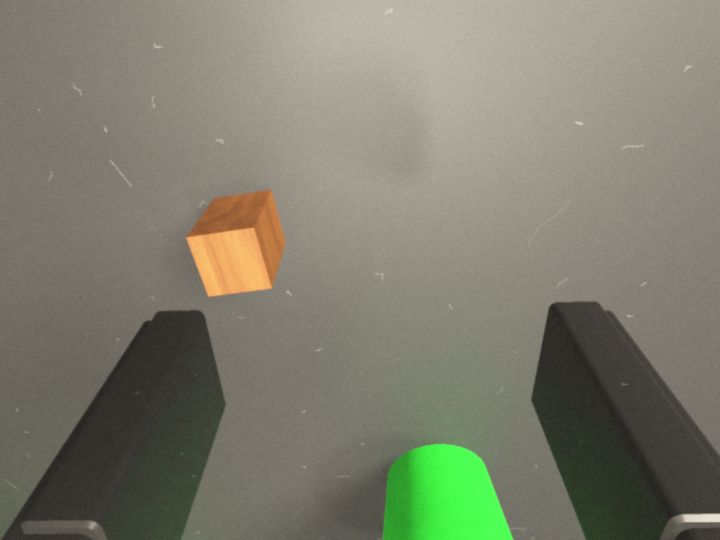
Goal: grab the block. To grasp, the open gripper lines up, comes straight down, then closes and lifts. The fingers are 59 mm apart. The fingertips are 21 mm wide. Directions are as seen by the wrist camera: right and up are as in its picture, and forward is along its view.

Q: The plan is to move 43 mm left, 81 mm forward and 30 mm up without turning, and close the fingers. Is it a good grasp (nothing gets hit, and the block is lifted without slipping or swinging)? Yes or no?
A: Yes

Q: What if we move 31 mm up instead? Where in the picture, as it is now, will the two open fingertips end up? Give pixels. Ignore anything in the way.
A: [216, 195] and [538, 186]

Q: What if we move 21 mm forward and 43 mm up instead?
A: [243, 156] and [504, 148]

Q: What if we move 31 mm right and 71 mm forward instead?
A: [373, 321] and [554, 317]

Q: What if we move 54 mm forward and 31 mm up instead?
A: [270, 222] and [471, 216]

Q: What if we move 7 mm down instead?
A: [216, 398] and [538, 392]

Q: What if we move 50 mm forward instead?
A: [267, 328] and [474, 324]
